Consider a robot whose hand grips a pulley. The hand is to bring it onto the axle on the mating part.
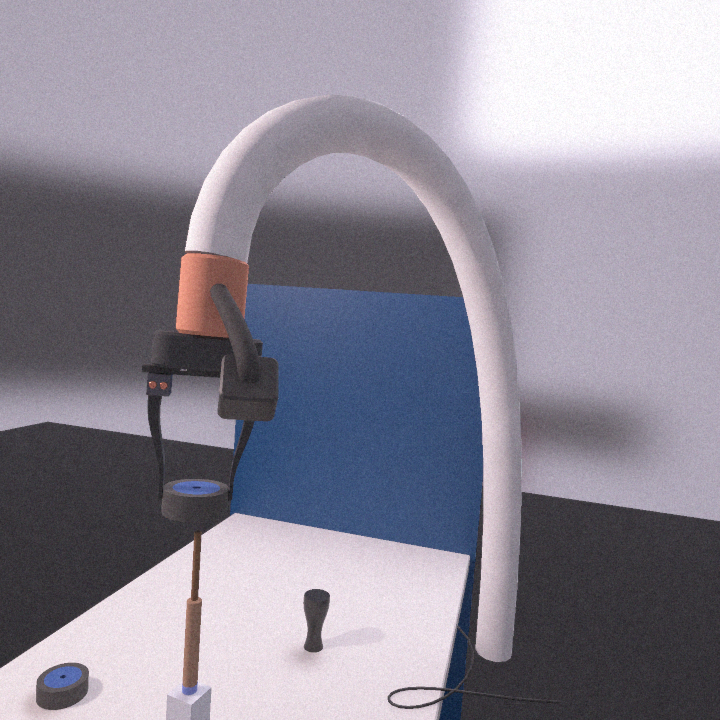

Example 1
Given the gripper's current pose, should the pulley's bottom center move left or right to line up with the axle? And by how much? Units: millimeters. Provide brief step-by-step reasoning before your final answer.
Bottom at (194, 512), axle at (198, 531)
Gap along the axis ≈ 12.9 mm
Pushed straight on, it lands at (193, 527)
Its miss has a component of 4.5 px left
Scale that way ≈ 1.27 px/mm
Offset = 4.5 / 1.27 = 3.5 mm
=> Right, 3.5 mm
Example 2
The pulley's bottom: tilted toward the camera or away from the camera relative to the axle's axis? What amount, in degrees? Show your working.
If it were straight, the pulley would be seen about 70° from end-on
It's seen about 71° from end-on
Its upper end leans 71 - 70 = 1° away from the camera, so its bottom points toward the camera
=> Toward, 1°
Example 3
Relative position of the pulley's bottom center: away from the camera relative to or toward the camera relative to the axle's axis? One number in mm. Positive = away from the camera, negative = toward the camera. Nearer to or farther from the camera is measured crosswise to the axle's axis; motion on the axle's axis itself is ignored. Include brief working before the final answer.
Bottom at (194, 512), axle at (198, 531)
Gap along the axis ≈ 12.9 mm
Pushed straight on, it lands at (193, 527)
Its miss has a component of 3.8 px away from the camera
Scale that way ≈ 0.47 px/mm
Offset = 3.8 / 0.47 = 8.1 mm
=> 8.1
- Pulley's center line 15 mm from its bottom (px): (196, 494)
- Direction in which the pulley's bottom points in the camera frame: [-0.10, 0.99, 0.05]
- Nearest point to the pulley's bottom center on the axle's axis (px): (198, 515)
